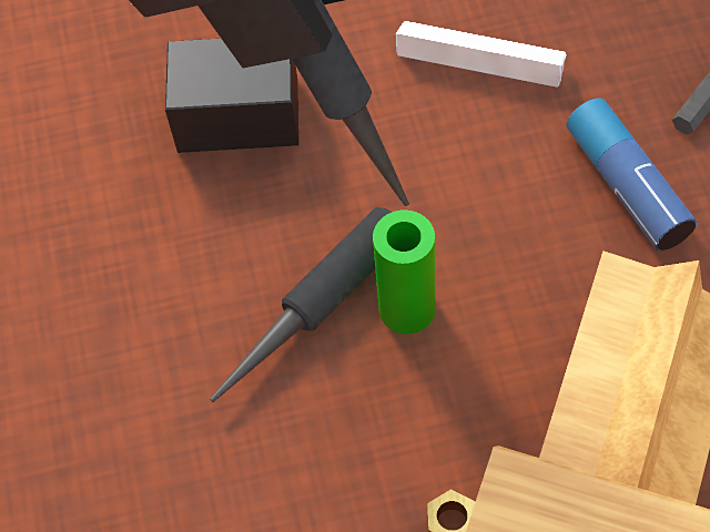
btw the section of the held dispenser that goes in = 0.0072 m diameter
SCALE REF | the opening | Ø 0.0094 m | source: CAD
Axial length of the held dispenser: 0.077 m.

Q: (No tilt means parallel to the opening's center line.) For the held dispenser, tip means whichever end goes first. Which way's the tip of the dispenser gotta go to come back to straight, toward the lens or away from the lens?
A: Away
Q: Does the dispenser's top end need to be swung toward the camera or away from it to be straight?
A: The top end needs to be swung toward the camera.
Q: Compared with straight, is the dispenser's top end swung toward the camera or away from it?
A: The top end is swung away from the camera.
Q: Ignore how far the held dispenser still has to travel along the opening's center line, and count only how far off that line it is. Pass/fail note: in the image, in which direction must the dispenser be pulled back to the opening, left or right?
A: Left
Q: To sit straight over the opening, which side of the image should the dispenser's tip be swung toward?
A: Left
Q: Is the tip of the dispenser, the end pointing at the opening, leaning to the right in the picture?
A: Yes
